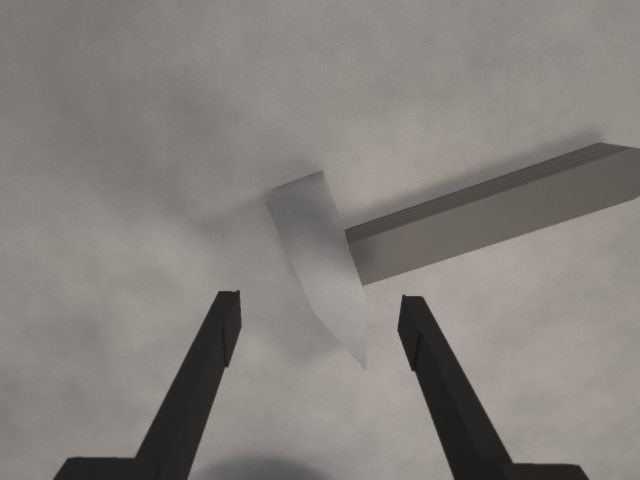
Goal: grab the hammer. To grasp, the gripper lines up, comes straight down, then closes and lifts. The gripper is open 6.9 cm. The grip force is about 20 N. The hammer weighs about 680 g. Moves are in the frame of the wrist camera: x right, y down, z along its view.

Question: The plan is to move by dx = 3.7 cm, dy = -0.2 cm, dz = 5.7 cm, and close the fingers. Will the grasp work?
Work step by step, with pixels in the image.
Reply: Open fingertips: (325, 286) and (439, 289)
Their height above the table: 0.9 cm
Way in: a finger hits the hammer at (326, 291).
Answer: No

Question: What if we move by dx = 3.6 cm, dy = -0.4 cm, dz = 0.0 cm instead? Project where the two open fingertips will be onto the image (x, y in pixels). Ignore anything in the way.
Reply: (325, 300) and (482, 304)

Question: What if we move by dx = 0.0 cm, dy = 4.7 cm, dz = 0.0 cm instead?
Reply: (240, 416) and (399, 419)

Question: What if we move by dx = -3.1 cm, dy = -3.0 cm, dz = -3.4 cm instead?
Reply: (124, 237) and (331, 243)

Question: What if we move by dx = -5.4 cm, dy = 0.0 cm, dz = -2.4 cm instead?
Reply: (76, 321) and (267, 326)

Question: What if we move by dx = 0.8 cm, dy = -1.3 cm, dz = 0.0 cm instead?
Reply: (260, 277) and (418, 281)

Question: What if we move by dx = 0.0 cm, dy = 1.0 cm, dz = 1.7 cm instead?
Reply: (248, 322) and (391, 325)

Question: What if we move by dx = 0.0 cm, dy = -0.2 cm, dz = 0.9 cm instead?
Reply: (245, 299) and (394, 303)

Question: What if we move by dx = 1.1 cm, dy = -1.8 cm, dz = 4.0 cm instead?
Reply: (277, 261) and (402, 264)
